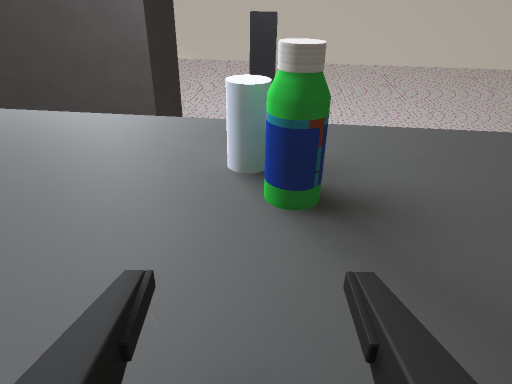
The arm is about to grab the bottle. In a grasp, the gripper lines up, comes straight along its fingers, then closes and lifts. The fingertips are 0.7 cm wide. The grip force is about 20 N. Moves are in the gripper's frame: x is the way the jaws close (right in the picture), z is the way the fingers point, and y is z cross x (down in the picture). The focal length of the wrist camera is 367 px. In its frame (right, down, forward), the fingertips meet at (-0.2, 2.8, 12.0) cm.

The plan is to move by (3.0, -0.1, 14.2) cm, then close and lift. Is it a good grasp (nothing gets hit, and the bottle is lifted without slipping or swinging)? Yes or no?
Yes
